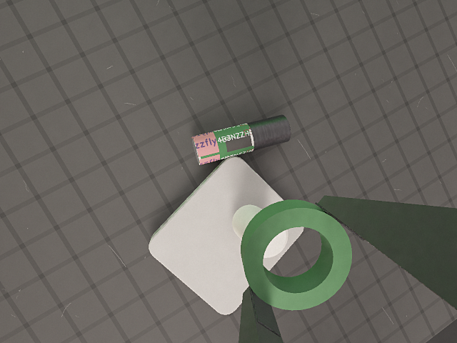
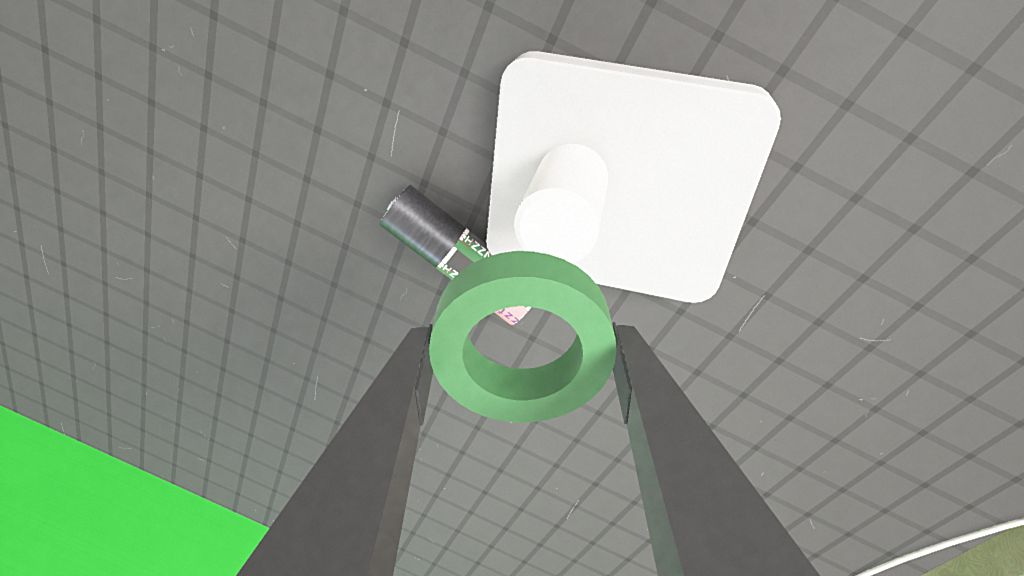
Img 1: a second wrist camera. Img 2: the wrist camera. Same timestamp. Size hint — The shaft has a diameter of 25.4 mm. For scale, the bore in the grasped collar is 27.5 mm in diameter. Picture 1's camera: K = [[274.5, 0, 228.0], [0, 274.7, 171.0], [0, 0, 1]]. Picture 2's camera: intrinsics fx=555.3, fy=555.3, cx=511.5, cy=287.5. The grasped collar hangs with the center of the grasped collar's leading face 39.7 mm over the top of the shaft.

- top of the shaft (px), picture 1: (268, 236)
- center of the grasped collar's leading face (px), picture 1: (290, 247)
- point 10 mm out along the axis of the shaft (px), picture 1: (274, 241)
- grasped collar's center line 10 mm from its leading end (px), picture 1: (297, 258)
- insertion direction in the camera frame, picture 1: [-0.18, -0.01, 0.98]
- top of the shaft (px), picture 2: (554, 231)
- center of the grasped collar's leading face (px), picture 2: (522, 325)
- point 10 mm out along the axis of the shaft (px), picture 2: (549, 246)
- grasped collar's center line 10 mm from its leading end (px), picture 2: (522, 351)
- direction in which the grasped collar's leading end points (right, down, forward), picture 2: [0.01, -0.54, 0.84]
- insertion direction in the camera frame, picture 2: [0.21, -0.53, 0.82]
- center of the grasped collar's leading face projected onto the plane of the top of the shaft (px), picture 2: (547, 249)
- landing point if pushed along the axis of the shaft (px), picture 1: (261, 227)
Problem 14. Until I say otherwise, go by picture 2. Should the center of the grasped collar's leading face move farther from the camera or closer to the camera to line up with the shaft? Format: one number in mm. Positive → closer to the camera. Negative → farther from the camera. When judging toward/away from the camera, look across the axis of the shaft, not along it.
+6.7
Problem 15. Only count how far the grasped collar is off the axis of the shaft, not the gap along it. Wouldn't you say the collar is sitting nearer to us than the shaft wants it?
No
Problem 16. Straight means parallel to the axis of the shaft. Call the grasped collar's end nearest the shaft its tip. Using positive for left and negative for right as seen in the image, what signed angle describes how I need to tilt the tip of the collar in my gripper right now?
-11°
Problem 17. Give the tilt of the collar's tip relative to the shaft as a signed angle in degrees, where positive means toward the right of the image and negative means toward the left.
-11°
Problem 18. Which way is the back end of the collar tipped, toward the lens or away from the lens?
Toward the lens
